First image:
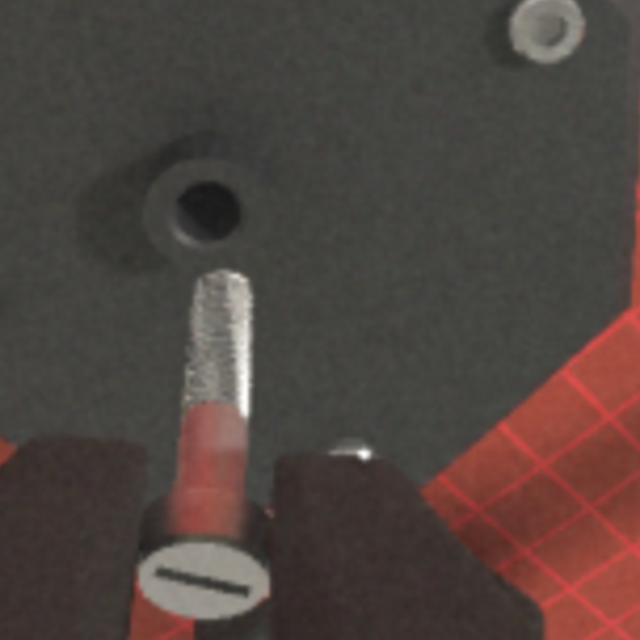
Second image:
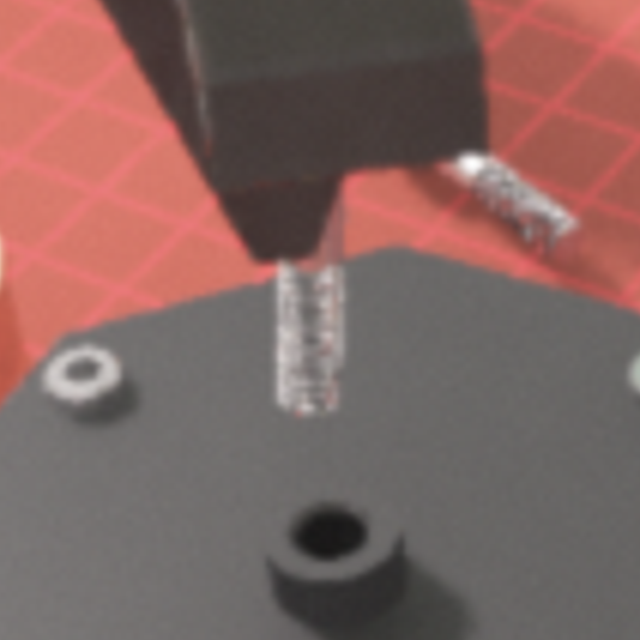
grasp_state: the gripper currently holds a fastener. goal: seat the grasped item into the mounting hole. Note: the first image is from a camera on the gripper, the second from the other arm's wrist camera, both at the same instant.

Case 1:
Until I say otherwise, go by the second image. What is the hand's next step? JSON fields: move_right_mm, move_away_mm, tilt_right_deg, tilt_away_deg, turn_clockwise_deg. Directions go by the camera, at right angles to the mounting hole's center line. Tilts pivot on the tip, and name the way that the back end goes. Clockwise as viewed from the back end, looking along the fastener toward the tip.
{"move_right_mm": -0.1, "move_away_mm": -1.6, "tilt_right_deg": -9, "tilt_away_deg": 0, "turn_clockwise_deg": 0}
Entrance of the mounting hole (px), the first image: (207, 216)
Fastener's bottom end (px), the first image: (223, 292)
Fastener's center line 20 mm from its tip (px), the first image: (207, 525)
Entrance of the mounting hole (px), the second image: (331, 530)
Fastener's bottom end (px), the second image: (307, 398)
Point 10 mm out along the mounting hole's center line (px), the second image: (311, 421)
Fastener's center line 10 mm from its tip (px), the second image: (312, 278)
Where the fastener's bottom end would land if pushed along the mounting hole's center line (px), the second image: (328, 513)
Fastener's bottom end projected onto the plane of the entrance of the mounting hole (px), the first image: (228, 218)
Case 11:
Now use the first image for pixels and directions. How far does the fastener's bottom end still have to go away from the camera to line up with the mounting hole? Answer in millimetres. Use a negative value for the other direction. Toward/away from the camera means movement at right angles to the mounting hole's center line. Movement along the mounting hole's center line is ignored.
0
